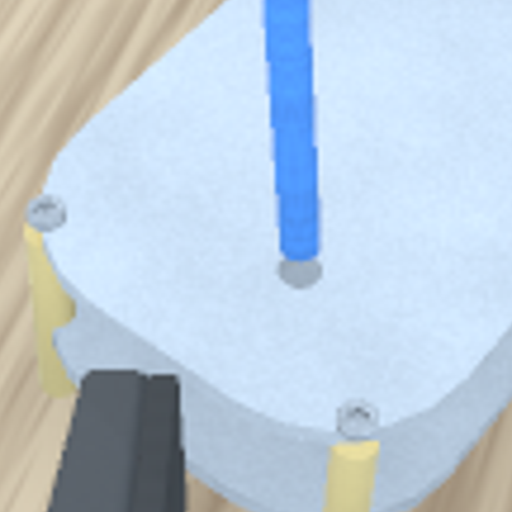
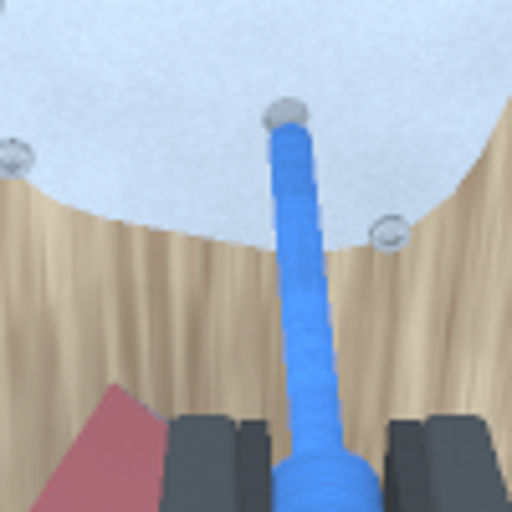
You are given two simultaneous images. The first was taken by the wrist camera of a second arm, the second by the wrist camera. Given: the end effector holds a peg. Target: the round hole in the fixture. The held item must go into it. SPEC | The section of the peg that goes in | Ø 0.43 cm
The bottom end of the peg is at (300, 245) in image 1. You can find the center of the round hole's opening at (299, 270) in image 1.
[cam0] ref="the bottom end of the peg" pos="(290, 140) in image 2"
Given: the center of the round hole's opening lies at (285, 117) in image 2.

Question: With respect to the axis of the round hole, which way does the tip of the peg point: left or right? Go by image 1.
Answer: Right
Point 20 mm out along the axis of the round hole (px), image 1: (309, 149)
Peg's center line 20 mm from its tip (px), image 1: (292, 115)
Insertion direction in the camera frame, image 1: [-0.06, 0.67, 0.74]
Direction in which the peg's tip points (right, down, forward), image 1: [0.02, 0.70, 0.72]
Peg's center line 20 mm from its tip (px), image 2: (302, 273)
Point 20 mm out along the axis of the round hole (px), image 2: (316, 244)
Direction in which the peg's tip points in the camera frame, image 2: [0.00, -0.59, 0.81]
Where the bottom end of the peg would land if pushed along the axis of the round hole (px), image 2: (284, 116)
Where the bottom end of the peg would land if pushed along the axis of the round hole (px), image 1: (298, 269)
